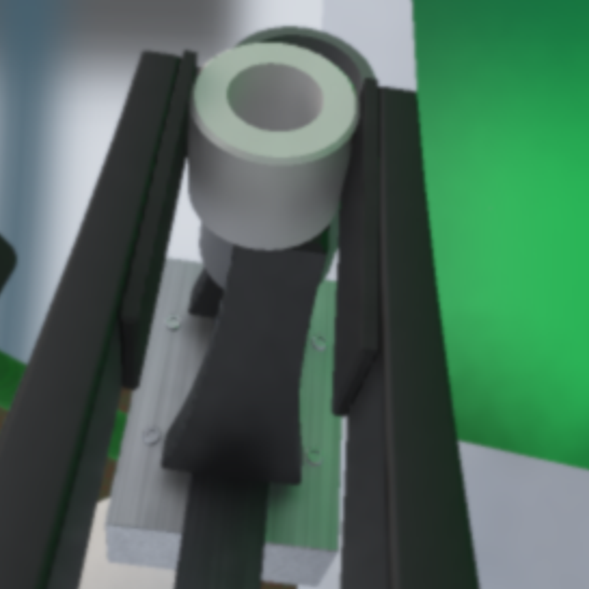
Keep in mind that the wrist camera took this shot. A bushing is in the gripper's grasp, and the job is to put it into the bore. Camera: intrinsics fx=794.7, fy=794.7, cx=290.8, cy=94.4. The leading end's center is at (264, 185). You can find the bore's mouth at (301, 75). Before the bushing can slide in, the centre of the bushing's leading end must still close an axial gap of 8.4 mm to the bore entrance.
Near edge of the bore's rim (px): (293, 118)
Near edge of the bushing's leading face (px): (251, 248)
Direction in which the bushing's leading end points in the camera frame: [-0.10, 0.71, 0.70]
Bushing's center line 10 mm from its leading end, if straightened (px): (273, 138)
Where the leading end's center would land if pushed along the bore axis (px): (257, 220)
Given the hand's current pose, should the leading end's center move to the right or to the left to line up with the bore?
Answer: Right
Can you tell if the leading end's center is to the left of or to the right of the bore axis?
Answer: Left
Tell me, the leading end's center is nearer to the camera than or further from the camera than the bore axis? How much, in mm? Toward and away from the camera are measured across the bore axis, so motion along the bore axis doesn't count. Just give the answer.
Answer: 33 mm nearer
